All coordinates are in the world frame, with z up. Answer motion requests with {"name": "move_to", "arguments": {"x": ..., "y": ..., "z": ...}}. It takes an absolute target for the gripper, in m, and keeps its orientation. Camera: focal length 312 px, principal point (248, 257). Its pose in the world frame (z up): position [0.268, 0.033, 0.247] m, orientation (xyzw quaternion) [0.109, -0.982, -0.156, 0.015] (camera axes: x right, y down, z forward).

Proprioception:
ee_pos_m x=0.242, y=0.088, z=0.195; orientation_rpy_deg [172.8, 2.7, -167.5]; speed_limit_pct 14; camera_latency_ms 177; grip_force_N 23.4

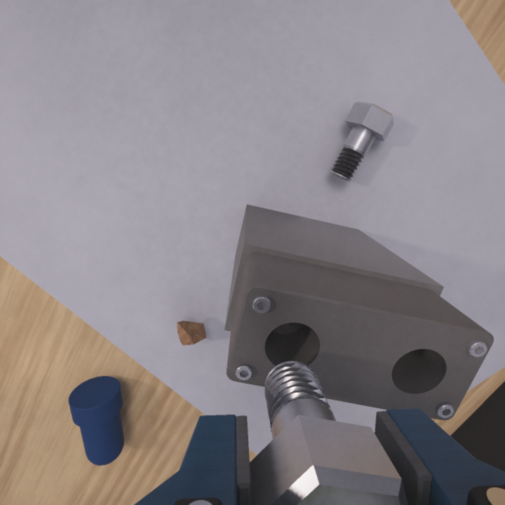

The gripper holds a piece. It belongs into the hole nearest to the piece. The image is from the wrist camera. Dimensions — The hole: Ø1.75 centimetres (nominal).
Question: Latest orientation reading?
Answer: [172.8, 2.7, -167.5]
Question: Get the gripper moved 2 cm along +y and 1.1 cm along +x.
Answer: {"name": "move_to", "arguments": {"x": 0.253, "y": 0.108, "z": 0.195}}
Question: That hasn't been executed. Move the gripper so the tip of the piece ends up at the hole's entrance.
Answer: {"name": "move_to", "arguments": {"x": 0.242, "y": 0.081, "z": 0.186}}
